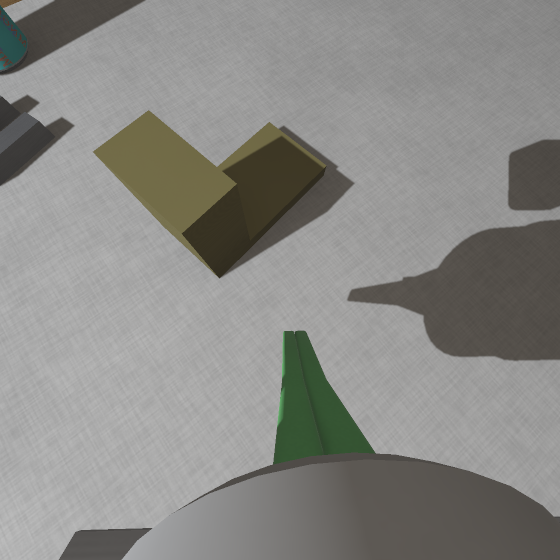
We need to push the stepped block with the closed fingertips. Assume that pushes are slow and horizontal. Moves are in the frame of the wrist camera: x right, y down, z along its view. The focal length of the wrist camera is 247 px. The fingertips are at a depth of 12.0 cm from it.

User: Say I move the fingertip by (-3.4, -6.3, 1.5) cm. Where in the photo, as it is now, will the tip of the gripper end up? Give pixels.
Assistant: (231, 214)

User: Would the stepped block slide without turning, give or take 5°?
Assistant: Yes

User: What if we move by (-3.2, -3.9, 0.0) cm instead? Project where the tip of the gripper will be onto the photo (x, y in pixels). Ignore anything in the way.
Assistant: (228, 256)

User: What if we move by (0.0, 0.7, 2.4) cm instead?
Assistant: (292, 338)

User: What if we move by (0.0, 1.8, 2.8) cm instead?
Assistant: (291, 355)

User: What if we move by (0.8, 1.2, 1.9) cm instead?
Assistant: (306, 350)
